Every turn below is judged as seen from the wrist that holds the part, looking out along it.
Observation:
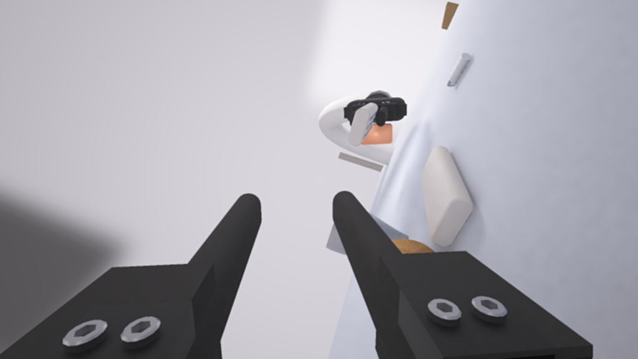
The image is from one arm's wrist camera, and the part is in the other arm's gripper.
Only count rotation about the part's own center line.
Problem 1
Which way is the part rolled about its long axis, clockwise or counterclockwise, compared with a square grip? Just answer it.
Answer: counterclockwise

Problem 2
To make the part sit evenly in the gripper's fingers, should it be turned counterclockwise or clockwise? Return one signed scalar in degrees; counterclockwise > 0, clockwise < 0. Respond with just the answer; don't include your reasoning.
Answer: -19.2
